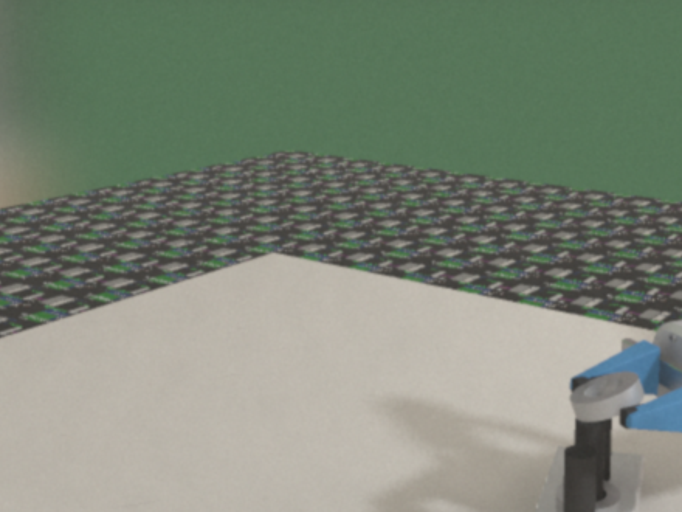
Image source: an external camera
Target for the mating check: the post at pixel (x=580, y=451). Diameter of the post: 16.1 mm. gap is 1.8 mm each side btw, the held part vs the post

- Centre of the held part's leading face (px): (609, 405)
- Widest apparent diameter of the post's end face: 33 px
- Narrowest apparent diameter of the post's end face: 15 px
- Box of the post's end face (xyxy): [564, 444, 596, 459]
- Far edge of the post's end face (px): (580, 444)
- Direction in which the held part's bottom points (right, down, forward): [0.33, 0.94, 0.09]
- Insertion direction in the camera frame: [0.00, 0.98, 0.19]
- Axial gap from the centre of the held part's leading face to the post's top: 2.74 cm
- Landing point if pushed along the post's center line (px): (608, 458)
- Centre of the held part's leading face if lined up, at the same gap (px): (581, 399)
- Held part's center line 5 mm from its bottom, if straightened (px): (610, 395)
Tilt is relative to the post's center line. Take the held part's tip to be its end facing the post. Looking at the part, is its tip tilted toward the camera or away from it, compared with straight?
toward
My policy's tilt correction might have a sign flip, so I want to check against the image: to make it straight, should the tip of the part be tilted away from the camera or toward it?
The tip should be tilted away from the camera.
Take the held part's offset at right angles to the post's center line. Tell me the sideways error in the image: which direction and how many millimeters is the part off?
Right, 13.7 mm
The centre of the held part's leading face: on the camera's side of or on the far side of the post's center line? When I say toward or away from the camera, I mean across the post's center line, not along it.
Camera's side
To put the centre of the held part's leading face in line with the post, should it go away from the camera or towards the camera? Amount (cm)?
Away, 0.53 cm
